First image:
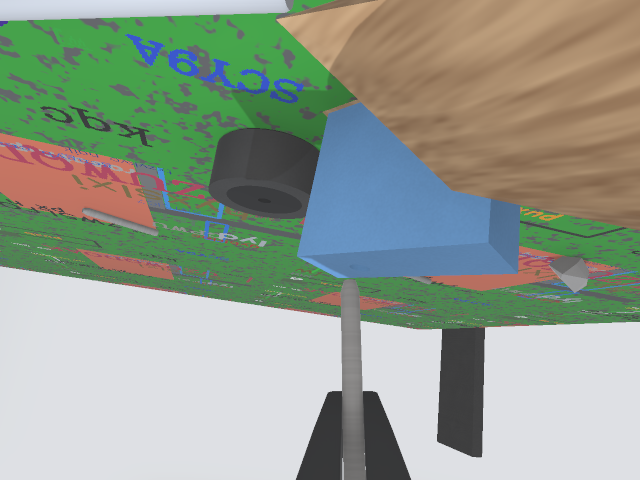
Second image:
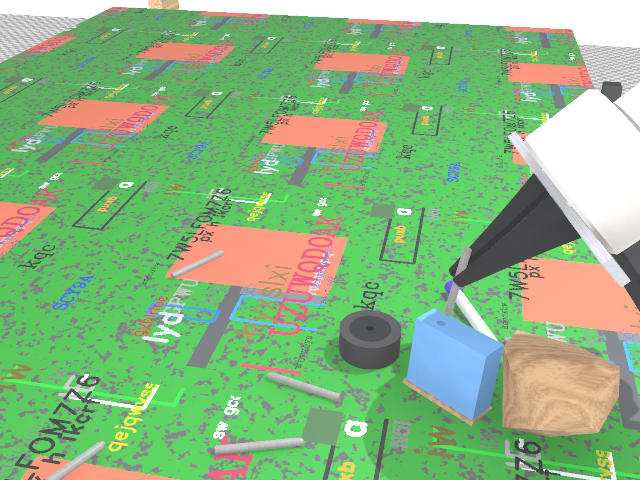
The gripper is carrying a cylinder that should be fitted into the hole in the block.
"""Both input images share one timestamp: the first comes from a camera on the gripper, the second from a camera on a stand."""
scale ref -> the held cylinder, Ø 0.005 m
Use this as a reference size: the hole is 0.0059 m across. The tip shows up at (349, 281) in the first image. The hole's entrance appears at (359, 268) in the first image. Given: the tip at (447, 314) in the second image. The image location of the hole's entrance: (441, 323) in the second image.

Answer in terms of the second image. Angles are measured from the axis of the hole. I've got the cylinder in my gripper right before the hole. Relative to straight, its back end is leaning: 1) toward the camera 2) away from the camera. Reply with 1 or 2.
1
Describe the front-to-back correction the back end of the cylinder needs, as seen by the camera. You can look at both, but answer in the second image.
Leaning away from the camera
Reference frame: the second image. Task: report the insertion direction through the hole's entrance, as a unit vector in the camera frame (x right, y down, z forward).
[-0.07, 0.89, 0.45]
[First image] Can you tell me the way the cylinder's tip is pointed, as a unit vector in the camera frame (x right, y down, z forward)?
[0.00, -0.93, 0.37]
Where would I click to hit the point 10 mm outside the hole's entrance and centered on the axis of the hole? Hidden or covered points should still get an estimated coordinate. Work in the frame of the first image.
(354, 302)
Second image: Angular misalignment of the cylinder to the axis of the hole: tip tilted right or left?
Left
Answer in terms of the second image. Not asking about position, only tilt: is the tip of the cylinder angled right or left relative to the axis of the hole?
Left
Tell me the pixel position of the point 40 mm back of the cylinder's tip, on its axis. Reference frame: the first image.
(353, 445)
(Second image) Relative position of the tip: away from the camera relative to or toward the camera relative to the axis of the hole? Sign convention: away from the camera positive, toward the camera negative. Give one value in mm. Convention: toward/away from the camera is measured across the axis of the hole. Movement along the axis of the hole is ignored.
3
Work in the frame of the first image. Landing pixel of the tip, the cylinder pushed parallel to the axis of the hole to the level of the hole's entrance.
(352, 262)
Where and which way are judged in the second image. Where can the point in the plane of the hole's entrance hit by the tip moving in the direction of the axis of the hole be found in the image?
(446, 321)
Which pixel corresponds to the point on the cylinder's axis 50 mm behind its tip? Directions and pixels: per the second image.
(466, 253)
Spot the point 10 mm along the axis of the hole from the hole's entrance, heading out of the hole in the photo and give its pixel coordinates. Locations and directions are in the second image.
(443, 310)
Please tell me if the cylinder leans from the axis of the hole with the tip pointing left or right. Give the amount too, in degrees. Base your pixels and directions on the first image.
Left, 11 deg
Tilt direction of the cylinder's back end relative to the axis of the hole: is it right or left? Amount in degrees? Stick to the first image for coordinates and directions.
Right, 11 deg
